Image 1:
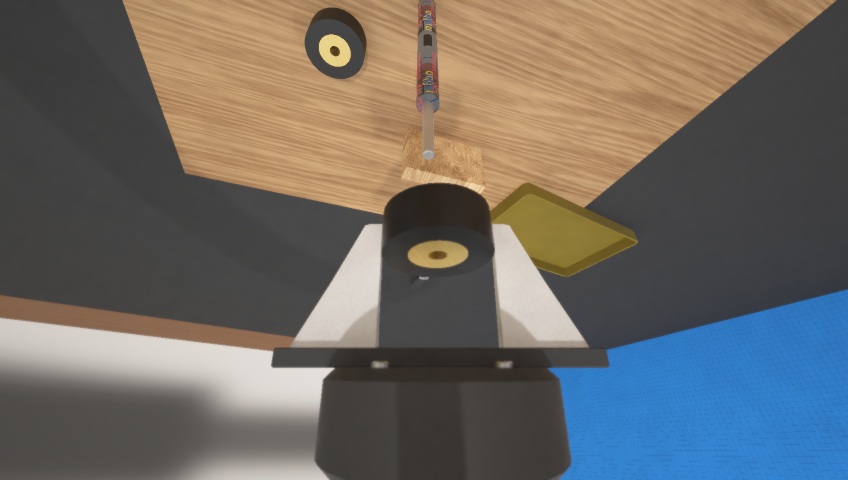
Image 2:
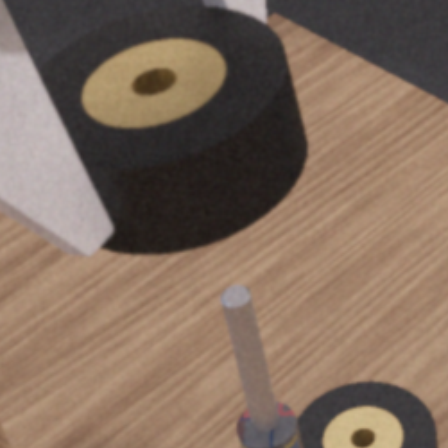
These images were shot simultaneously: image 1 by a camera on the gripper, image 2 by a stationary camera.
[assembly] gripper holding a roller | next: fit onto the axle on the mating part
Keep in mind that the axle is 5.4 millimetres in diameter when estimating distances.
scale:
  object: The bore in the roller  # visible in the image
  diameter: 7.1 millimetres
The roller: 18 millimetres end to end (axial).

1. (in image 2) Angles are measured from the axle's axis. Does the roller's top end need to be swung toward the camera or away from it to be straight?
The top end needs to be swung toward the camera.
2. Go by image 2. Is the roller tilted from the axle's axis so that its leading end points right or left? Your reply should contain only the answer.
right
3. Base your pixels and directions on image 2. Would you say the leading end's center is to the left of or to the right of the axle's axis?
left
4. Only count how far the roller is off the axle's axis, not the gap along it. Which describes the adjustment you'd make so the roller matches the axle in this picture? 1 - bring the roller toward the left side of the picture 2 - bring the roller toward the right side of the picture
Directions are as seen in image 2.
2
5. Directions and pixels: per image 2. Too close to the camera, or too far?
Too close.
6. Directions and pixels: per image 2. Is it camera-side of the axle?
Yes.
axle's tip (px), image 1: [428, 156]
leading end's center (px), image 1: [436, 215]
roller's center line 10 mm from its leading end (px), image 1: [437, 237]
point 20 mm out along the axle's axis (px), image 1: [428, 190]
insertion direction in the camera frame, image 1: [0.00, -0.84, 0.55]
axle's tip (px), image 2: [235, 293]
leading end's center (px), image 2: [183, 170]
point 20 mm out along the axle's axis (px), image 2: [215, 210]
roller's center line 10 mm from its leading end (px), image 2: [167, 121]
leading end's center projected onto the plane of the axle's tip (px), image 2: [216, 302]
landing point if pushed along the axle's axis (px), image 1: [434, 159]
